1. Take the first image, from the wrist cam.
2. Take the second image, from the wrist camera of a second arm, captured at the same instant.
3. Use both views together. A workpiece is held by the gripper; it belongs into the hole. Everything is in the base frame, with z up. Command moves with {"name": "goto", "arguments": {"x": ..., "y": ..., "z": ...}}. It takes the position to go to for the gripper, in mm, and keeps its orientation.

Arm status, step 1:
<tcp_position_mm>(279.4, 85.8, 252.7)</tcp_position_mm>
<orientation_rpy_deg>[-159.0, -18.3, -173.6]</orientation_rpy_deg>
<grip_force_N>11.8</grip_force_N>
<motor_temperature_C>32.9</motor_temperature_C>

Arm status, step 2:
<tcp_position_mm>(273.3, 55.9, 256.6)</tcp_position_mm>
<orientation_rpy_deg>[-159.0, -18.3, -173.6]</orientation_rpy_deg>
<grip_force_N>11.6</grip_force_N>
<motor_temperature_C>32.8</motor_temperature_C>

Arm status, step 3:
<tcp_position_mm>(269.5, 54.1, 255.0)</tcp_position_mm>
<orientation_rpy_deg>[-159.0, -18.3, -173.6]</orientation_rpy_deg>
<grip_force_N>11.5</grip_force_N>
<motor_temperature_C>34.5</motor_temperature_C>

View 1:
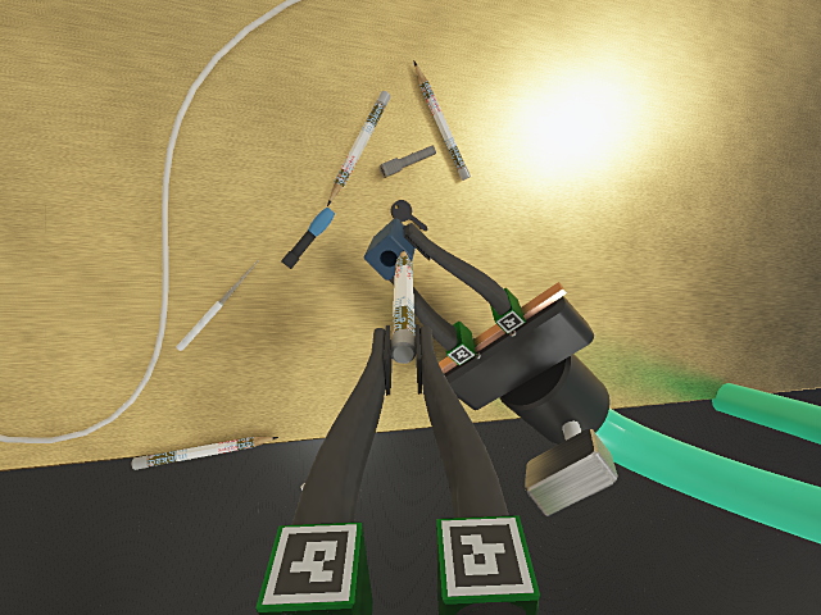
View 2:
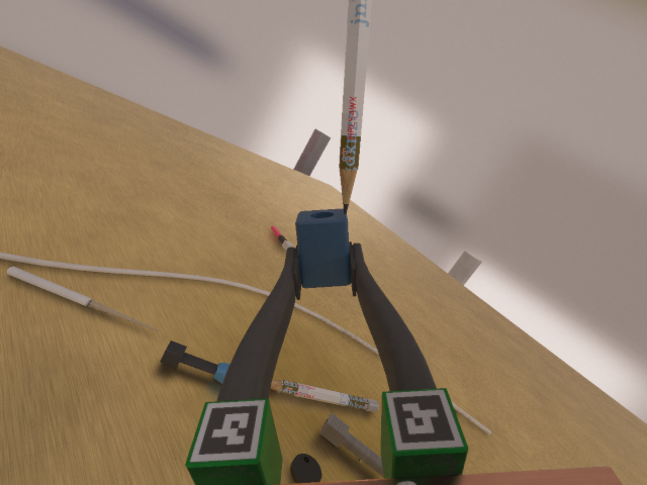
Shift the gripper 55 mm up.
{"name": "goto", "arguments": {"x": 269.5, "y": 54.1, "z": 310.0}}
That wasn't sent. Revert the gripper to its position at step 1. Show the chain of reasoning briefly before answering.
Now at (269.5, 54.1, 255.0)
Move by (9.9, 31.7, -2.3)
x: 269.5 + 9.9 = 279.4
y: 54.1 + 31.7 = 85.8
z: 255.0 - 2.3 = 252.7
Answer: {"name": "goto", "arguments": {"x": 279.4, "y": 85.8, "z": 252.7}}
